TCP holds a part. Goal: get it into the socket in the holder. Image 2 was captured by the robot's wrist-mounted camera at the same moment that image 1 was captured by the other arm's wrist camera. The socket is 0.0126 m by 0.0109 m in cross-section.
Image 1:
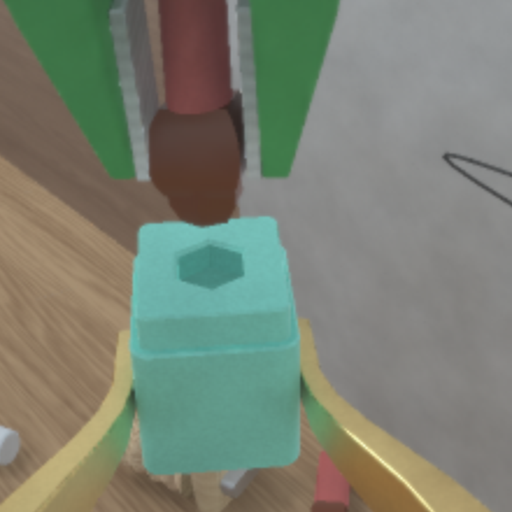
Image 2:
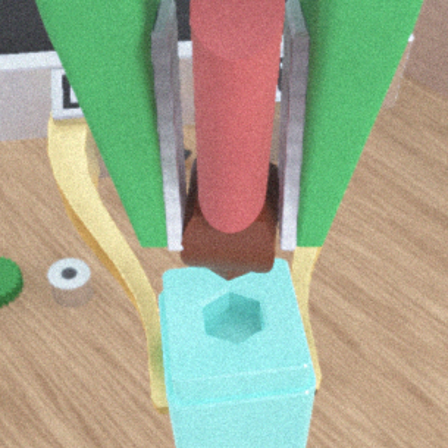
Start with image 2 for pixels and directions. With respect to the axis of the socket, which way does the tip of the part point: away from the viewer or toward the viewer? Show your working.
If it were straight, the part would be seen about 43° from end-on
It's seen about 32° from end-on
Its back end leans 43 - 32 = 11° toward the viewer, so its tip points away from the viewer
Answer: Away
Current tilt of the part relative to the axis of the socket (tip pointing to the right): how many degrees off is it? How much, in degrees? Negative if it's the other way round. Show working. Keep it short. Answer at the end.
Tip at (230, 259)
30 mm back along its center line: (233, 136)
If it were straight, that would be at (226, 105)
The difference has a component of 6.8 px to the right
At about 7.55 px/mm, that's 6.8 / 7.55 = 0.9 mm
Its back end leans asin(0.9 / 30) = 2° that way, so its tip points to the left
Answer: -2
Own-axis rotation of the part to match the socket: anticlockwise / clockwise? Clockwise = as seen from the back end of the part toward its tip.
Anticlockwise
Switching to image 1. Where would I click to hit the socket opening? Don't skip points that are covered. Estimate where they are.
(210, 263)
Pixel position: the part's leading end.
(207, 216)
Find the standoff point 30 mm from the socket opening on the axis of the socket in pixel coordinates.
(201, 104)
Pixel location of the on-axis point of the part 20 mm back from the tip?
(199, 95)
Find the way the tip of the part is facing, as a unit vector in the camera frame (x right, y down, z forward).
[0.04, 0.94, 0.34]
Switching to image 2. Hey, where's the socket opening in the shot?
(233, 314)
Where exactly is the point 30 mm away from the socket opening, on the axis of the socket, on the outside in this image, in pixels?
(230, 186)
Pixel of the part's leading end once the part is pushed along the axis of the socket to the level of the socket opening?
(231, 302)
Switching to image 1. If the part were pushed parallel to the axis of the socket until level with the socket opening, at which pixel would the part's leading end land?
(210, 274)
